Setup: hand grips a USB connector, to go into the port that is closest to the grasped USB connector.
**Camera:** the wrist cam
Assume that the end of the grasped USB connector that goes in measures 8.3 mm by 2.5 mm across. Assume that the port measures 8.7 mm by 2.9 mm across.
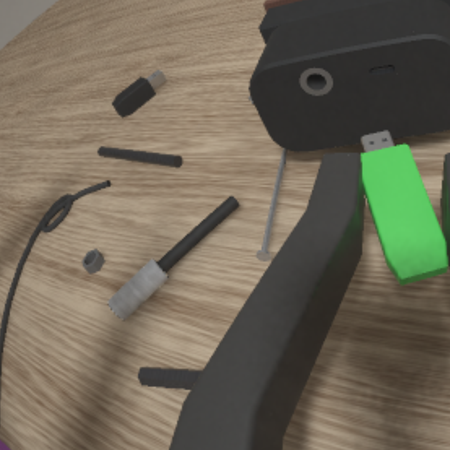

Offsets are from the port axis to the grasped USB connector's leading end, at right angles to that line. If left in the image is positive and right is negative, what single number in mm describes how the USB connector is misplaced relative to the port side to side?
+0.8 mm
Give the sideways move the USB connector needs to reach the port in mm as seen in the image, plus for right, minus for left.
+0.8 mm
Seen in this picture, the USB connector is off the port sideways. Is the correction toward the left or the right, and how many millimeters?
Toward the right, 0.8 mm
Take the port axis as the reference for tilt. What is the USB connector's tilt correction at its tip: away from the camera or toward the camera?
The tip needs 10° away from the camera.
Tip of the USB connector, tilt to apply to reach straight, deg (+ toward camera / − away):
-10°
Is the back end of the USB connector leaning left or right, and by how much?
Right, 18°
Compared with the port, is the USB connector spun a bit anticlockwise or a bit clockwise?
clockwise
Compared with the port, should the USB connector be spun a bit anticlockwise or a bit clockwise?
anticlockwise
